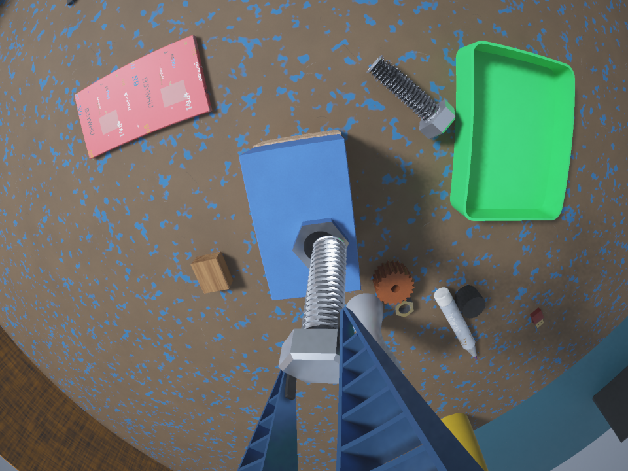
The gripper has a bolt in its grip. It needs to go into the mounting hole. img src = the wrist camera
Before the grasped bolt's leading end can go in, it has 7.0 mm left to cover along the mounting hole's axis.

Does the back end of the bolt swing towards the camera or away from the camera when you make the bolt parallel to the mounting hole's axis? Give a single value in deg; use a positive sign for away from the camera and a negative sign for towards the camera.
-20
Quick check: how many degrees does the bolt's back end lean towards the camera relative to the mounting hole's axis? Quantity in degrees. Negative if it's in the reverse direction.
-20
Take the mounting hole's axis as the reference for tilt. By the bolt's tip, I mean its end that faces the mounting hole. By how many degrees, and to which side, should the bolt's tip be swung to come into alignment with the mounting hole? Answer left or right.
6 degrees, left
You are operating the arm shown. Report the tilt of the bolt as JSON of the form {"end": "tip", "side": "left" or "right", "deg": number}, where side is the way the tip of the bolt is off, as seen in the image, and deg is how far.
{"end": "tip", "side": "right", "deg": 6}
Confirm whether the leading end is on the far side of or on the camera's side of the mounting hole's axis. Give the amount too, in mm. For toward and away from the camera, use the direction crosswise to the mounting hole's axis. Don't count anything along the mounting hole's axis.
2.8 mm to the camera's side
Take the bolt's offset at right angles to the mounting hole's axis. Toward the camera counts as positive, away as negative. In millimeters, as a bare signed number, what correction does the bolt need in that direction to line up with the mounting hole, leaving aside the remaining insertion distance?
-2.8
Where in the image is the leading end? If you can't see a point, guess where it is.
[329, 247]
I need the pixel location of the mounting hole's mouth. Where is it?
[320, 246]
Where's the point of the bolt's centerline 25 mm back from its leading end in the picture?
[326, 280]
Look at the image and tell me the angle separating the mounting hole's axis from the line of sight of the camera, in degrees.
25
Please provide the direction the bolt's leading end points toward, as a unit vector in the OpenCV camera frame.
[0.09, -0.67, 0.74]
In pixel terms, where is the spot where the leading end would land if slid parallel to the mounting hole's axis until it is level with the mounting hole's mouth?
[329, 242]
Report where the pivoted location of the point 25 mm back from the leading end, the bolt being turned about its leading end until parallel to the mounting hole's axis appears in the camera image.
[331, 267]
